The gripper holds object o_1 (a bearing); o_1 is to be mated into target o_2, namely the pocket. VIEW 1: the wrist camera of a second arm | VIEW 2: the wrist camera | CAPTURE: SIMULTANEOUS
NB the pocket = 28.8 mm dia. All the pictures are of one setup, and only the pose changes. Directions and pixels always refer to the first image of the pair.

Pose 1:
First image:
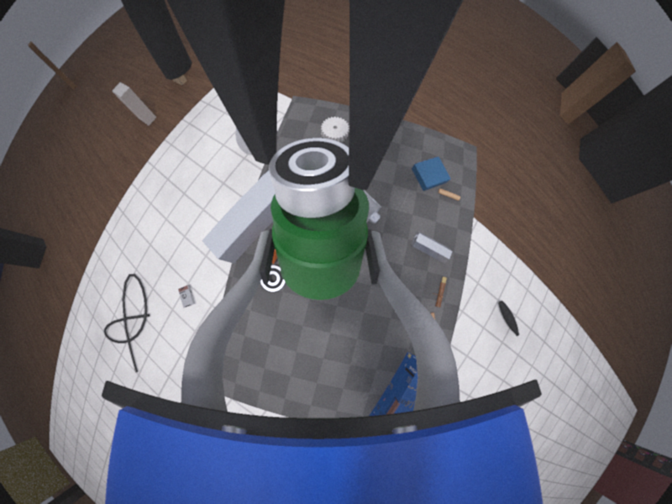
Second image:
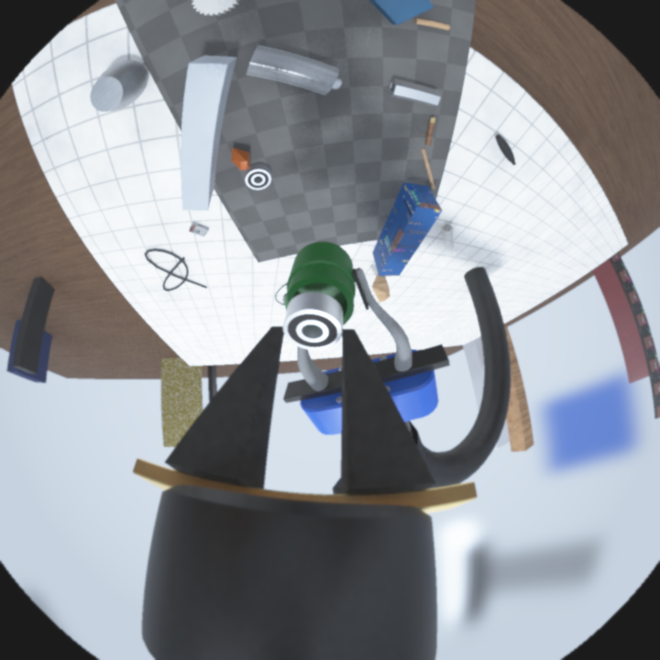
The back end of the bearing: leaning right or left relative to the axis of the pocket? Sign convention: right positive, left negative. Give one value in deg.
-4
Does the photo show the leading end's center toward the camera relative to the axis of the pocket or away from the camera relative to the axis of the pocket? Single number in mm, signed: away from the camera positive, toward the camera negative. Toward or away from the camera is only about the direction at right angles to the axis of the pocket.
0.8
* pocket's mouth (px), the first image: (319, 201)
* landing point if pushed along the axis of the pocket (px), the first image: (315, 200)

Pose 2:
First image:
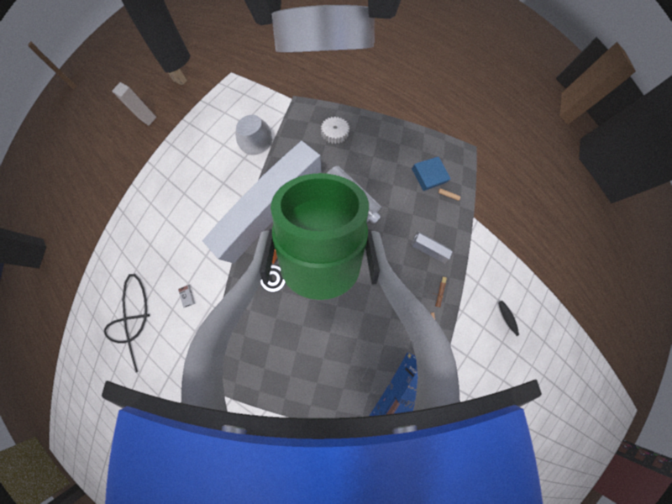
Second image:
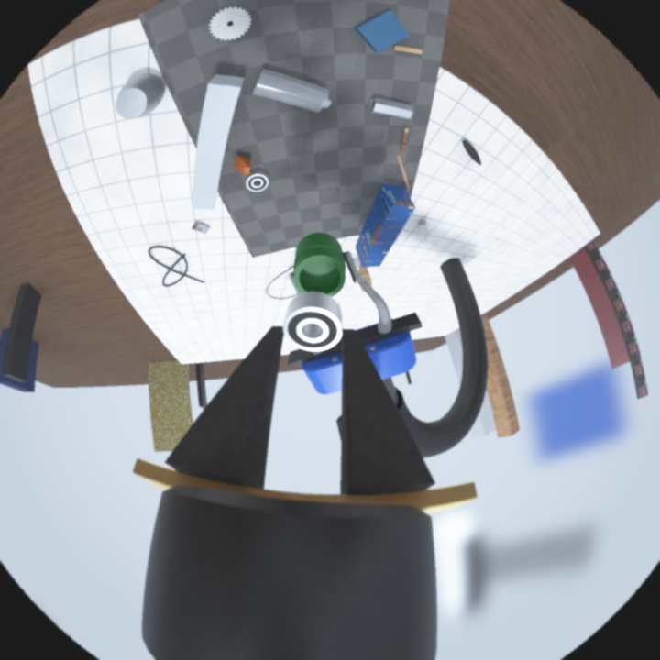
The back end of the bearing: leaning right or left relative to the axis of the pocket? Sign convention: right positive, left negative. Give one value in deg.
-4
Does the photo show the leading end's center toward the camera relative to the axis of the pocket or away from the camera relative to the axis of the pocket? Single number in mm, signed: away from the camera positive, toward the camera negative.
11.0
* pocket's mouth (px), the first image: (319, 201)
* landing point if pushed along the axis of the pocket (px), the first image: (322, 183)
